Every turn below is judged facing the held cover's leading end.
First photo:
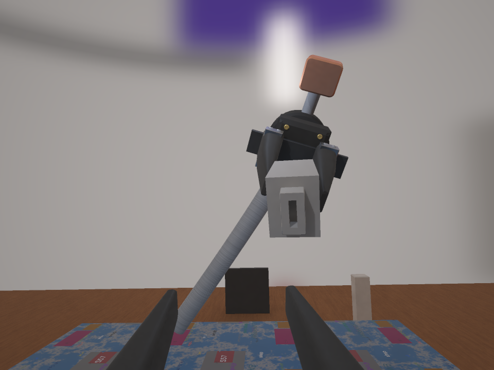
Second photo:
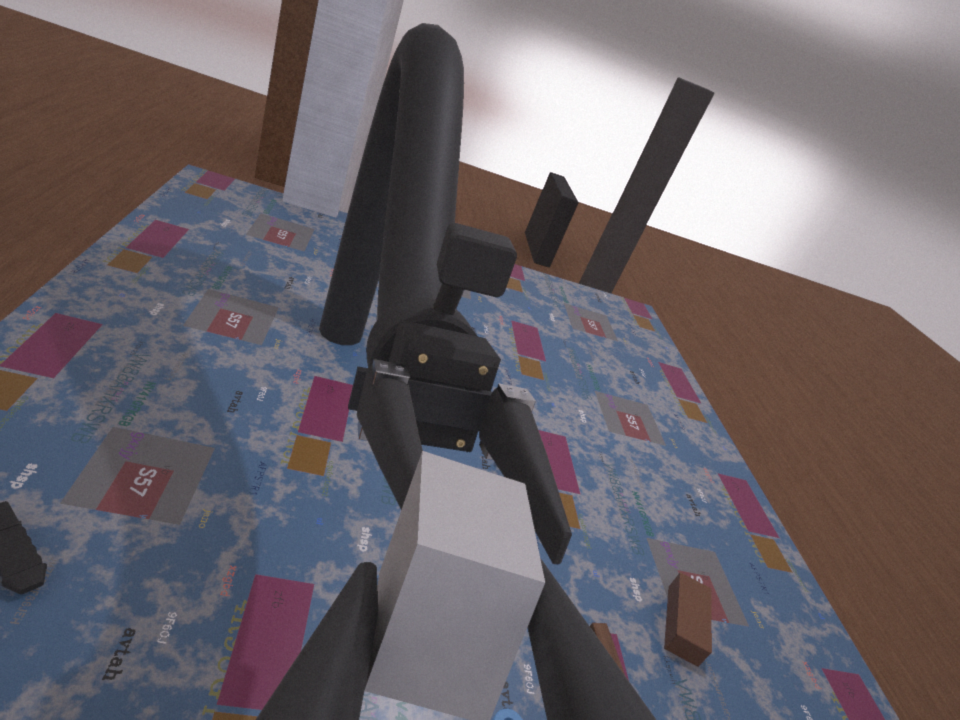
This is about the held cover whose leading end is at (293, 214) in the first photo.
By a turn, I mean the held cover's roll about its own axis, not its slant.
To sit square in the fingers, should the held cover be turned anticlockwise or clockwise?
Clockwise

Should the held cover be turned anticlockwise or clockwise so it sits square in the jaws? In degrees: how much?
20° clockwise

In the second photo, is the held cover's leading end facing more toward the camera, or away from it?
Away
